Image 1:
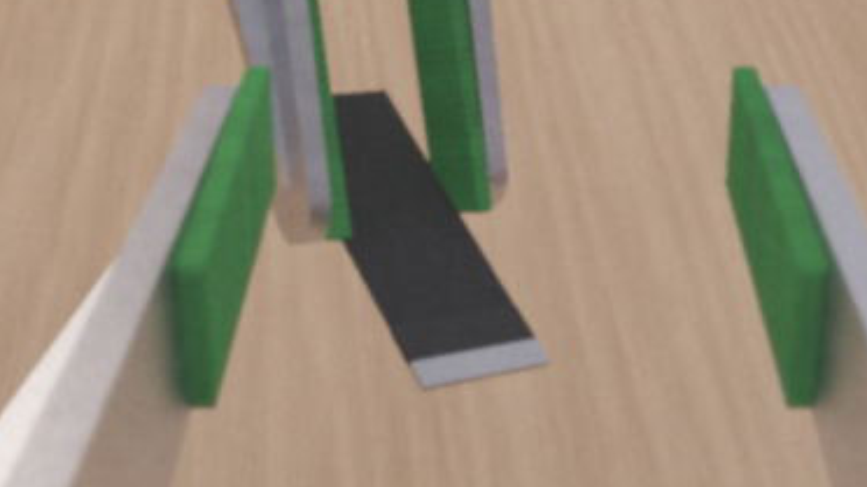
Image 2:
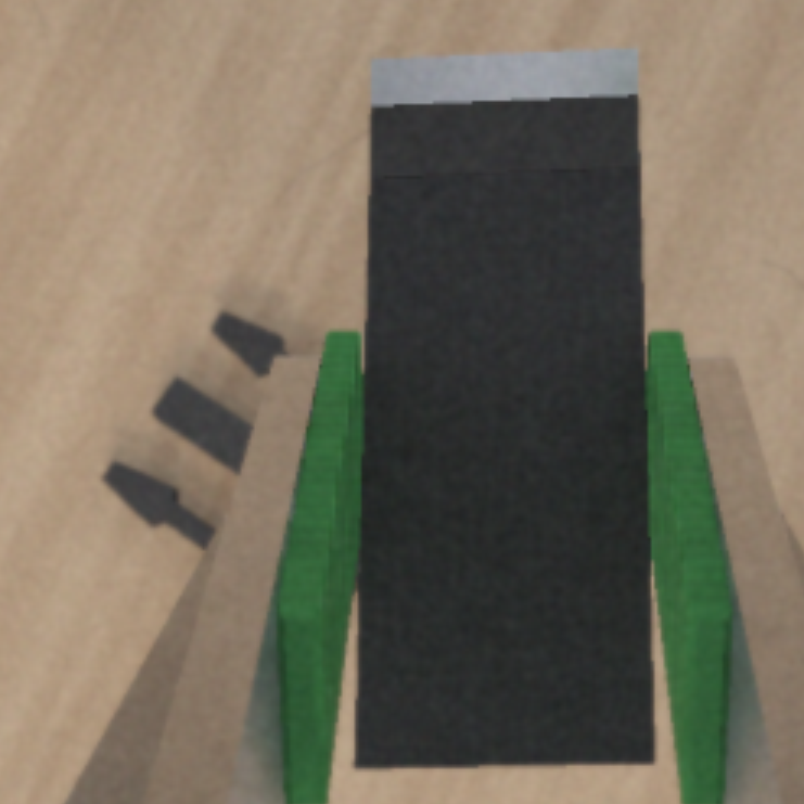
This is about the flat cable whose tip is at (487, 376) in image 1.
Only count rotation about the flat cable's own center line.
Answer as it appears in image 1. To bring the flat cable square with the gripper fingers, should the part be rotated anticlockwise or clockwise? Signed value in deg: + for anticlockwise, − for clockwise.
5

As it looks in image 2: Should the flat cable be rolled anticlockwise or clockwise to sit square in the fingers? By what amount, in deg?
5° clockwise
